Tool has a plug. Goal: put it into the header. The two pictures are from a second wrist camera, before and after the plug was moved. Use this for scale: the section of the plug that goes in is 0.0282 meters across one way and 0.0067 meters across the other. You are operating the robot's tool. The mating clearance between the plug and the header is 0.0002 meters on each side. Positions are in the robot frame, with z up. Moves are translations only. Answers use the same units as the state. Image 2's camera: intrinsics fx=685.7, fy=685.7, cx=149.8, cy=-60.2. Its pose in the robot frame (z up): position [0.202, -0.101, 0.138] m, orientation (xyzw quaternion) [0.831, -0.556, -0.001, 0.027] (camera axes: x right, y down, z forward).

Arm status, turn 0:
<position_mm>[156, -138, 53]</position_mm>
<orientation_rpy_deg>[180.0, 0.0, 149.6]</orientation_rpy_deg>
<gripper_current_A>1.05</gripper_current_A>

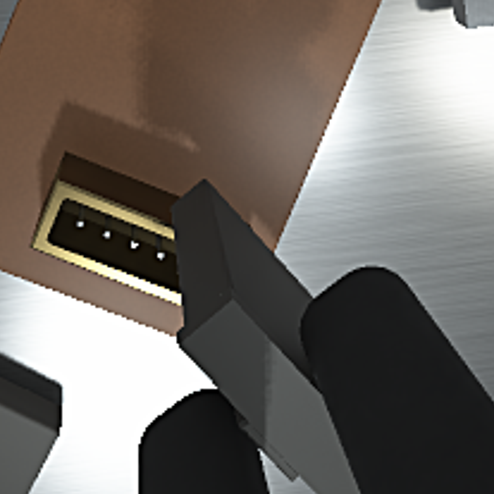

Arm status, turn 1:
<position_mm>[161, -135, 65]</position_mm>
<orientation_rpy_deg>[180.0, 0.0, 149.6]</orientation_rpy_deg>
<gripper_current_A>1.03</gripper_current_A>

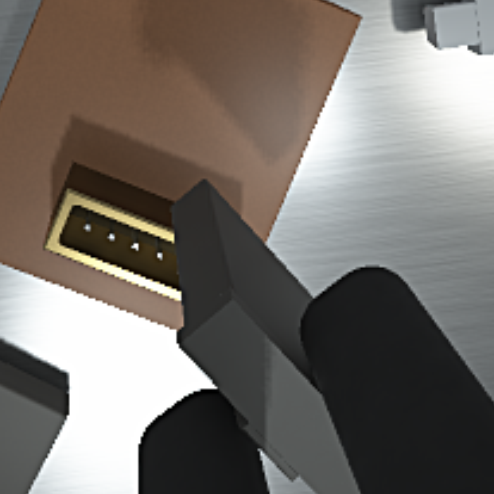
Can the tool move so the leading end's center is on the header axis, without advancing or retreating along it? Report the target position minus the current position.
[-10, 11, 0]
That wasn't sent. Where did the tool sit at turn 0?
[156, -138, 53]
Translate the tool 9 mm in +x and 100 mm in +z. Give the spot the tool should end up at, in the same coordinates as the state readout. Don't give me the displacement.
[170, -135, 165]
